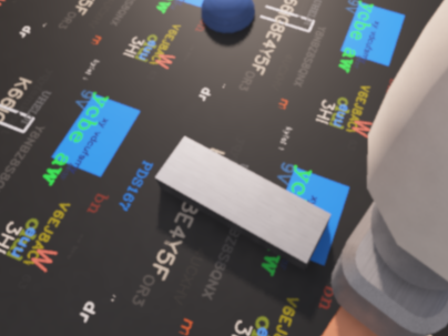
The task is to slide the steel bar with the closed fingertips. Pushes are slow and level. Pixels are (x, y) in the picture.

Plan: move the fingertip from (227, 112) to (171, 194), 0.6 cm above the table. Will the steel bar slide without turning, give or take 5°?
No
